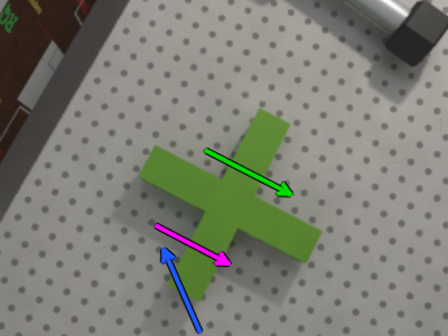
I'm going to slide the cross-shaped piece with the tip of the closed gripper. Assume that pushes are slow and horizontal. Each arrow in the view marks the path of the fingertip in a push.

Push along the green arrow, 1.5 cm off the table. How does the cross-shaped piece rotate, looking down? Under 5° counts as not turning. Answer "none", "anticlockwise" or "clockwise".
clockwise
